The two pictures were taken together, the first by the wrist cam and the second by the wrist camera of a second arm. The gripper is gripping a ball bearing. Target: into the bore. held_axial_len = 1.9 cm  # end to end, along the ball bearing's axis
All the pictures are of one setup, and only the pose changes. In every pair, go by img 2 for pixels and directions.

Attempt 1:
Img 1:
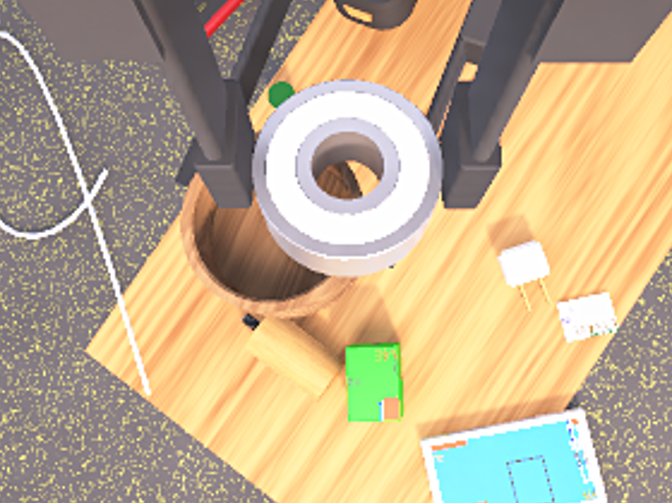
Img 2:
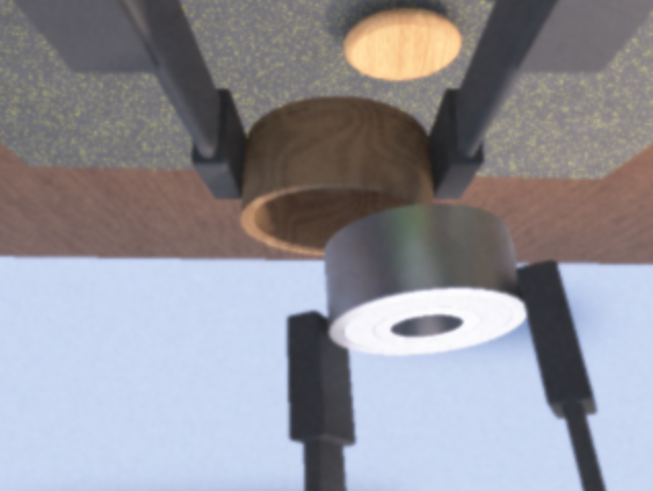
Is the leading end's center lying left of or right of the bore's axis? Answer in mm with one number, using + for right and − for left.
19.9
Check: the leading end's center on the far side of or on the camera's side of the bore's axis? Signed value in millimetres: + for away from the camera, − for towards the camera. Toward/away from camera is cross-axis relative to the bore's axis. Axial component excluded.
-10.9
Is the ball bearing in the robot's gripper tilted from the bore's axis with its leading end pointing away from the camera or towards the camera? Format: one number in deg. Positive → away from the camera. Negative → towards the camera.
6
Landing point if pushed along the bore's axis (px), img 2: (413, 206)
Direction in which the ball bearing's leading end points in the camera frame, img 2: [-0.07, -0.86, 0.50]

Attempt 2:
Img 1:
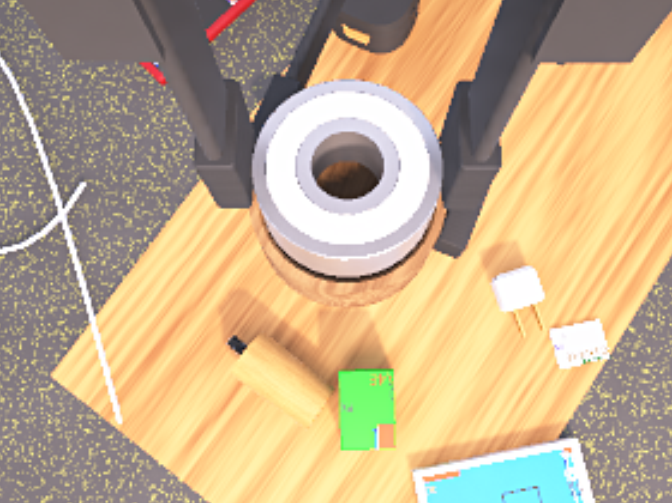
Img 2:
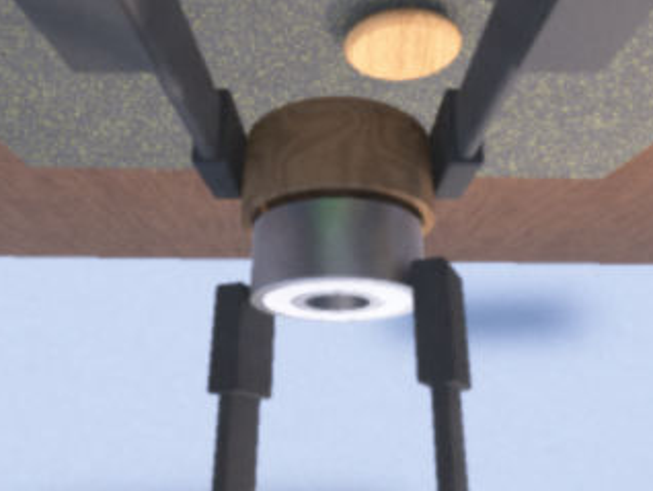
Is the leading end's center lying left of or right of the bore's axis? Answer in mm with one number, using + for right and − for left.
0.0
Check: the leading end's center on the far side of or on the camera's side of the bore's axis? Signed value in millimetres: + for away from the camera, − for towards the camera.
0.0
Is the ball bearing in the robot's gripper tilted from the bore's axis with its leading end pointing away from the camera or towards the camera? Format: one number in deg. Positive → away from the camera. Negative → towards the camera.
0
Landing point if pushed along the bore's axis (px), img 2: (337, 224)
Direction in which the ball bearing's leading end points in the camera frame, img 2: [0.00, -0.91, 0.41]

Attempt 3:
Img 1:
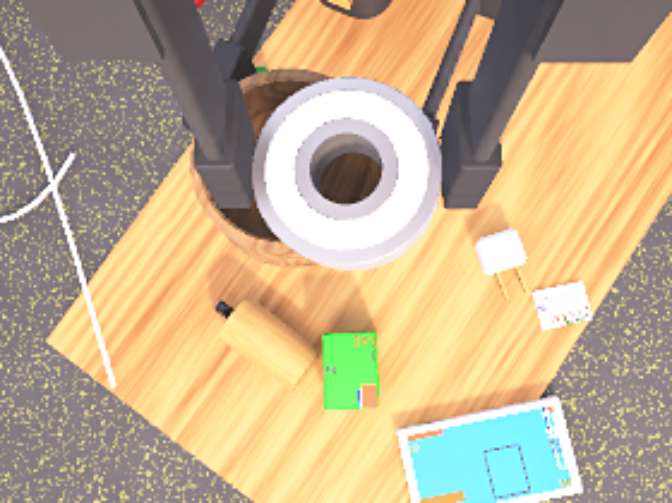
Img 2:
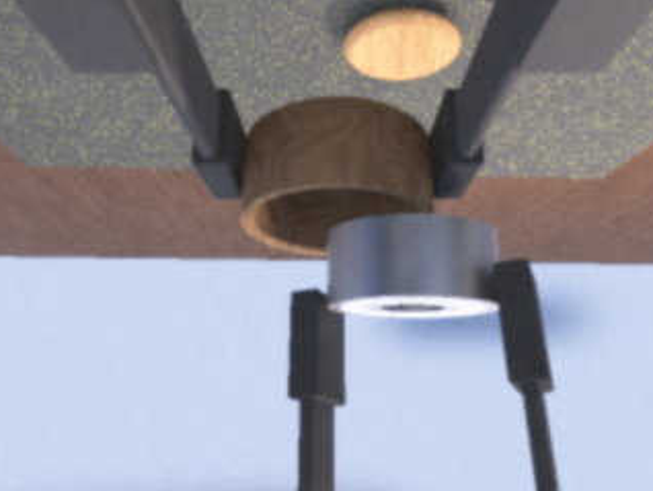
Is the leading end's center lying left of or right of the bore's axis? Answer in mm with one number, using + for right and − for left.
19.8
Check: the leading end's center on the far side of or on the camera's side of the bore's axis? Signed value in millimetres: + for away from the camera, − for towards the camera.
2.5
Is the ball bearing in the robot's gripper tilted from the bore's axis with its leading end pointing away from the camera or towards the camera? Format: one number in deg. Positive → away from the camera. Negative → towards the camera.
-7
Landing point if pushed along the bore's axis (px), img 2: (410, 226)
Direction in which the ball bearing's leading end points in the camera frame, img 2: [0.02, -0.96, 0.29]

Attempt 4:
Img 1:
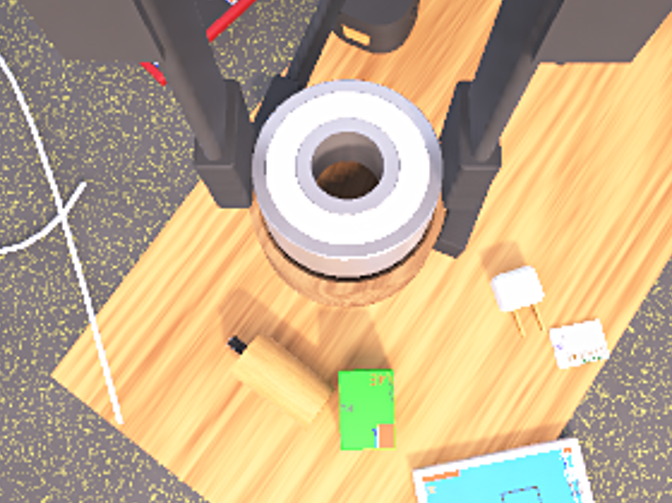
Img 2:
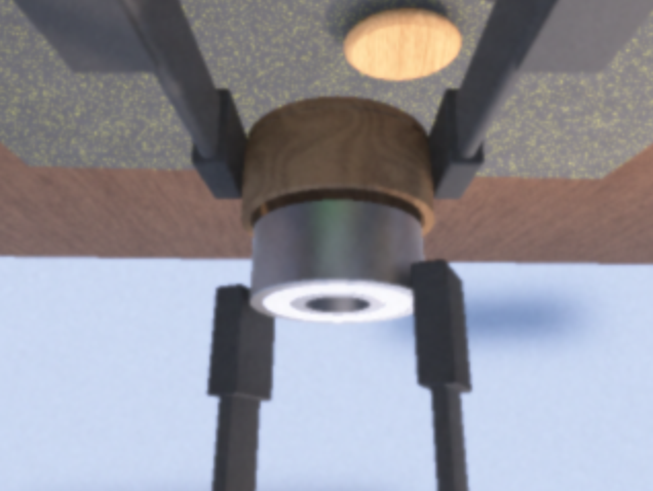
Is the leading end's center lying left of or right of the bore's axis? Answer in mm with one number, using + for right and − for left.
0.0
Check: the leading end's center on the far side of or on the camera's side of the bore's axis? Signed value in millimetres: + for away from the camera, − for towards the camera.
0.1
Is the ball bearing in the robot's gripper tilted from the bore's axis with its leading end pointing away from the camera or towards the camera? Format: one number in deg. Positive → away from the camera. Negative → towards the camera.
0
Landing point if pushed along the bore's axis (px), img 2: (337, 224)
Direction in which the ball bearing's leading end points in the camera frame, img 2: [0.00, -0.91, 0.40]

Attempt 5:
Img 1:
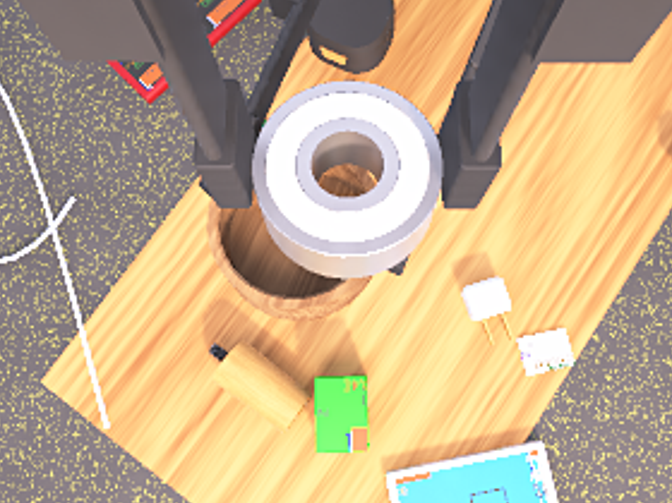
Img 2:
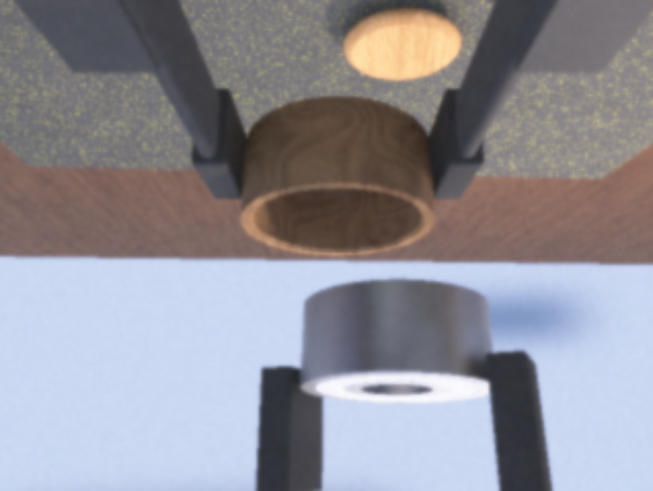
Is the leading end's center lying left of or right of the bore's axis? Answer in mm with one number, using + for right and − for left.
14.3
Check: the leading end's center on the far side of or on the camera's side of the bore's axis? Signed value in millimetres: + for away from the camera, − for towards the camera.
-4.8
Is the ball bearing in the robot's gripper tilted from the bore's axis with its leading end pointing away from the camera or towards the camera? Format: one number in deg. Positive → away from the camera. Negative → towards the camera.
2
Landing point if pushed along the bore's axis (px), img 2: (391, 217)
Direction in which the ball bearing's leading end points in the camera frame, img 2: [0.02, -0.90, 0.44]

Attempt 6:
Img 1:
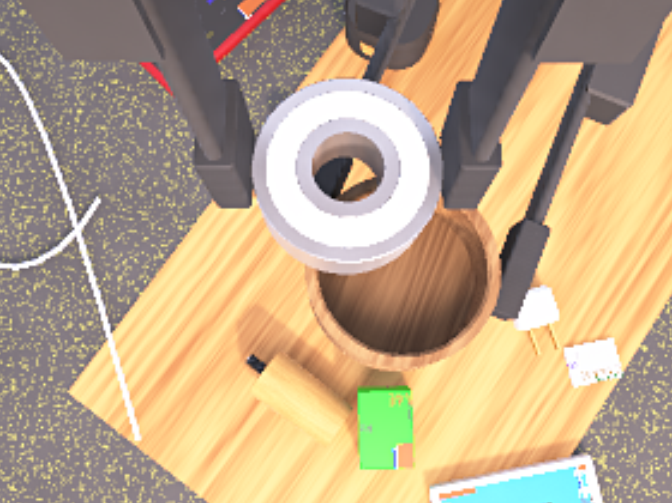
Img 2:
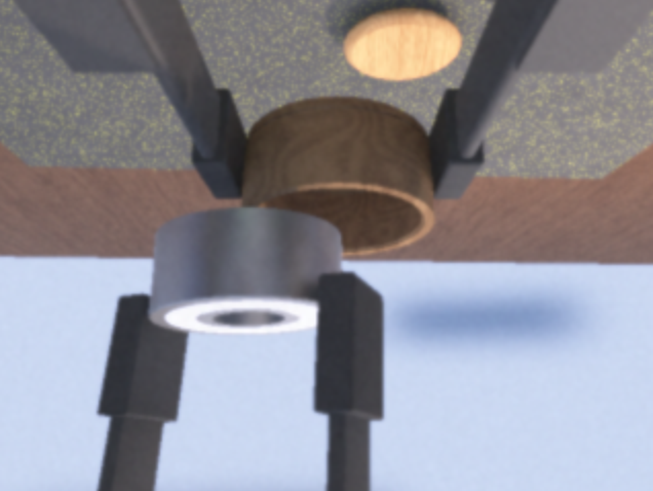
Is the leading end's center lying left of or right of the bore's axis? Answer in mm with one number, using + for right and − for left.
-22.4
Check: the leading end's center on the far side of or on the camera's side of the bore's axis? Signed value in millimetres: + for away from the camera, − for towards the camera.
-9.7
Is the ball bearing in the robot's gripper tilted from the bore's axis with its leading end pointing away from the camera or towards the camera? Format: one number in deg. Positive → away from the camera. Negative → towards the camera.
-2
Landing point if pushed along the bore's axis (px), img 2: (252, 208)
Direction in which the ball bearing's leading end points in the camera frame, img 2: [-0.04, -0.93, 0.38]
